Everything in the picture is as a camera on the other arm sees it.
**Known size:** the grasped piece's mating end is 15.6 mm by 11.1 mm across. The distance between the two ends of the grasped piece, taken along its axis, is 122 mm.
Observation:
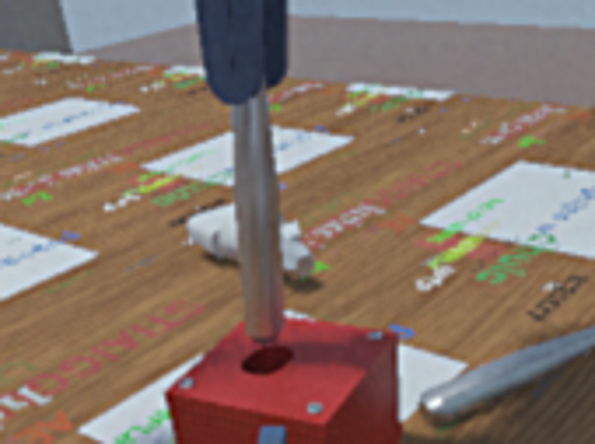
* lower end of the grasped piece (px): (266, 337)
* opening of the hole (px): (267, 360)
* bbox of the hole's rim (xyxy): [241, 345, 294, 375]
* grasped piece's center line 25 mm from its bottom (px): (261, 263)
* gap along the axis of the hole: 5.8 mm
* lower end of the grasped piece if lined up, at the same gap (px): (265, 343)
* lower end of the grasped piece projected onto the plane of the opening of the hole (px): (268, 353)
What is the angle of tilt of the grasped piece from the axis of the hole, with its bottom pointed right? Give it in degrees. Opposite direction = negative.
-4
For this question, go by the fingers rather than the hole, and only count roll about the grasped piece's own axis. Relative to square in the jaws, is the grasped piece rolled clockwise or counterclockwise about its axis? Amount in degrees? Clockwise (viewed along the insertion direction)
Can't tell exactly from this view: somewhere between 15° clockwise and 18° counterclockwise. A closer look or another angle would help.
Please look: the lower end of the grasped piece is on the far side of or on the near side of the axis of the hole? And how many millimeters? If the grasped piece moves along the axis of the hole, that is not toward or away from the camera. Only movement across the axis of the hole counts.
Can't tell exactly from this view: probably between 1.0 mm to the far side and 11.0 mm to the far side. I'd look again from closer, or from another side.
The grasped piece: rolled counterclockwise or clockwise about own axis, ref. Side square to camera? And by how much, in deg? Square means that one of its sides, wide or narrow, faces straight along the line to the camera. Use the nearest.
Unclear from this view: probably between 53° clockwise and 19° clockwise. I'd look again from closer, or from another side.
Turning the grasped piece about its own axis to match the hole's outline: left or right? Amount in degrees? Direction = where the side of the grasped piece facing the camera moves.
Can't tell exactly from this view: probably between 27° left and 7° right. I'd look again from closer, or from another side.
